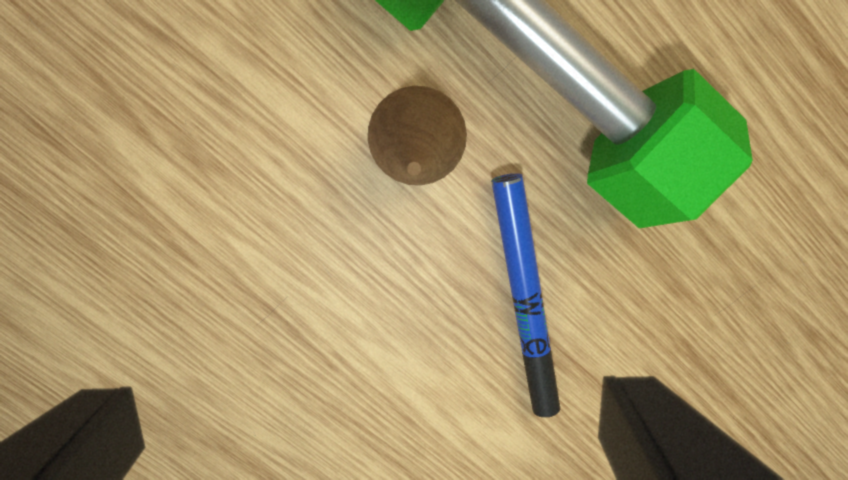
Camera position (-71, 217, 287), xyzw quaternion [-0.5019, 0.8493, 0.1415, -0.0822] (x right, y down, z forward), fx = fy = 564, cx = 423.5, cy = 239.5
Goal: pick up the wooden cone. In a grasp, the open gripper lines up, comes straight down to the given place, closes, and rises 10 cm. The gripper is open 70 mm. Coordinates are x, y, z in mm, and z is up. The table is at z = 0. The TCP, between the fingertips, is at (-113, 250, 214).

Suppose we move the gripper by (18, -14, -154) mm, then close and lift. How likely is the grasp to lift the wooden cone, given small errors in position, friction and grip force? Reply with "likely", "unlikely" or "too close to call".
unlikely

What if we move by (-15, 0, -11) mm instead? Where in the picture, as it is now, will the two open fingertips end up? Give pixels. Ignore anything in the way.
(221, 441) and (615, 433)

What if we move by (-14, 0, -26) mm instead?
(242, 389) and (588, 381)
